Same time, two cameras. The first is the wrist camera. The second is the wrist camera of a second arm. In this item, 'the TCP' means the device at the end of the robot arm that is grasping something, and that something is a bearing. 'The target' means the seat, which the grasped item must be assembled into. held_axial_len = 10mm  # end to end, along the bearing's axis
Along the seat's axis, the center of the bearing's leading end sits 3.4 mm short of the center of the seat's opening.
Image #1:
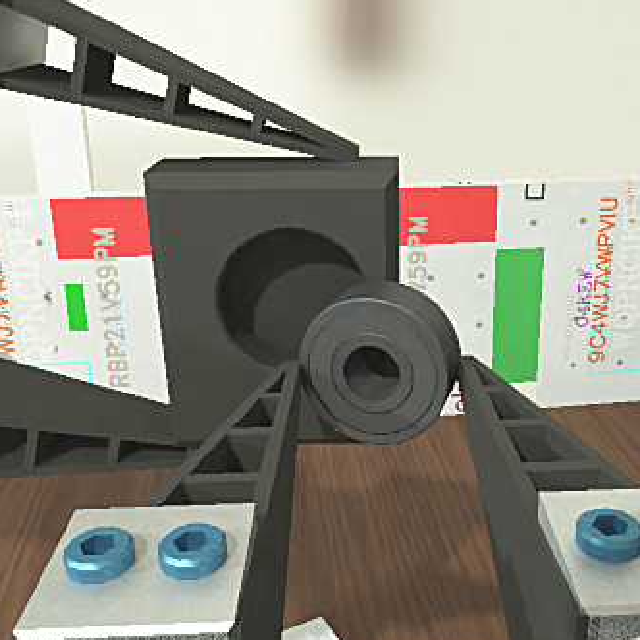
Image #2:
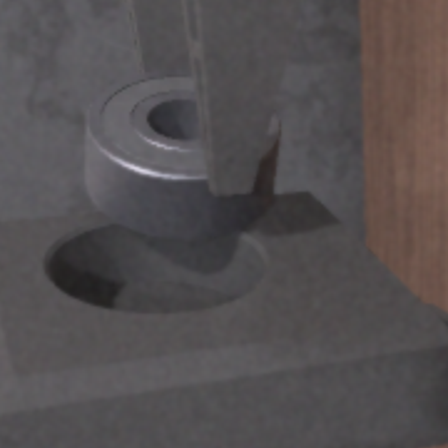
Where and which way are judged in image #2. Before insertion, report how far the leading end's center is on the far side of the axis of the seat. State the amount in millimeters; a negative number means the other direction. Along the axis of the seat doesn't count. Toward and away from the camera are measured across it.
18

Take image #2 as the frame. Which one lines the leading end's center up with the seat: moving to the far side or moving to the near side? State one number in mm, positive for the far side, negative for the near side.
-18

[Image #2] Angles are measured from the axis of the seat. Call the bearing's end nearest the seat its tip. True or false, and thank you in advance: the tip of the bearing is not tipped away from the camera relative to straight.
False

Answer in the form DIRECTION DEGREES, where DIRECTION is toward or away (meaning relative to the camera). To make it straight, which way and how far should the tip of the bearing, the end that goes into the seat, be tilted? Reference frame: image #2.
toward 15
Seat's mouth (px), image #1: [293, 304]
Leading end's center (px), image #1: [387, 352]
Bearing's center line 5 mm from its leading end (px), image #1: [379, 362]
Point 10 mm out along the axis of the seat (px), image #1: [286, 326]
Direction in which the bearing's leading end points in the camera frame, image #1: [0.27, -0.31, 0.91]
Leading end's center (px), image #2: [180, 179]
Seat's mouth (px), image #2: [157, 259]
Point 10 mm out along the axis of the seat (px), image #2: [157, 183]
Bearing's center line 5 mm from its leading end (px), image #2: [182, 149]
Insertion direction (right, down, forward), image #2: [-0.03, 0.92, 0.40]
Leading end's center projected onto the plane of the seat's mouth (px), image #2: [180, 202]
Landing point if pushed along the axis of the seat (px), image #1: [388, 344]

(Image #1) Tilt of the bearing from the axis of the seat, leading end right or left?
Right

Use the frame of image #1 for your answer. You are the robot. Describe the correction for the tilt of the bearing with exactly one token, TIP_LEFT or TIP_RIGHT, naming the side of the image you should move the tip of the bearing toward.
TIP_LEFT
